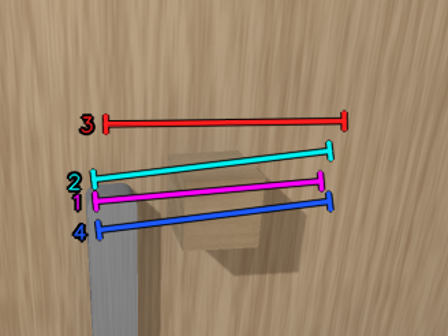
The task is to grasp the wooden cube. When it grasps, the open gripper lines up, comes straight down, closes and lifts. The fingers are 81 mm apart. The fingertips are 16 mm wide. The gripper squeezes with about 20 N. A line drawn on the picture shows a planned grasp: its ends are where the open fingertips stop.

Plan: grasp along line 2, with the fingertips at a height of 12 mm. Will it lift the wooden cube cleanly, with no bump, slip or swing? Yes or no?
Yes
